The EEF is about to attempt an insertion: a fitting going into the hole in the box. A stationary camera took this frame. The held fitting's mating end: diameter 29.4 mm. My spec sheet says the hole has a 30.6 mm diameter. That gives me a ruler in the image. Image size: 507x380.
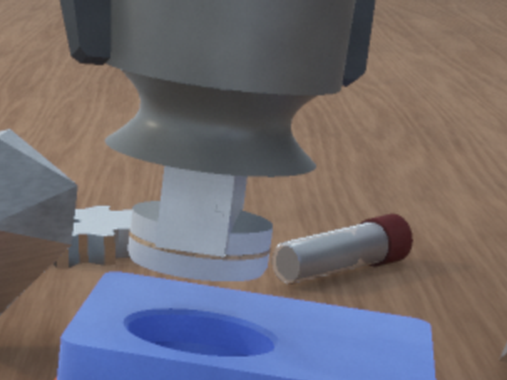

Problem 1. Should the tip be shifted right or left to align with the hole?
right

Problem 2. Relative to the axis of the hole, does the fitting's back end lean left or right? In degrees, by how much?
0°

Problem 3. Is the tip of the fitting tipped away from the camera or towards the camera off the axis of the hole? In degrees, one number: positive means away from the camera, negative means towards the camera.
-1

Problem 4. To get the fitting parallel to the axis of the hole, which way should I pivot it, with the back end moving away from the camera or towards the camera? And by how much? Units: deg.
1° towards

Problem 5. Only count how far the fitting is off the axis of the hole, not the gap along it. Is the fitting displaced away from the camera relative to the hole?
Yes

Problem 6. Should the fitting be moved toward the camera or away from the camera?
toward the camera
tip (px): (196, 264)
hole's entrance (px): (201, 331)
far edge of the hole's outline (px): (203, 312)
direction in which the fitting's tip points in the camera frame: [-0.12, 0.93, 0.35]

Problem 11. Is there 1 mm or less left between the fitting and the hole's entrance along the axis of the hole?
no
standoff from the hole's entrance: 11.6 mm
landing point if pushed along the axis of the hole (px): (189, 317)
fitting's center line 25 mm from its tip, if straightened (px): (213, 144)
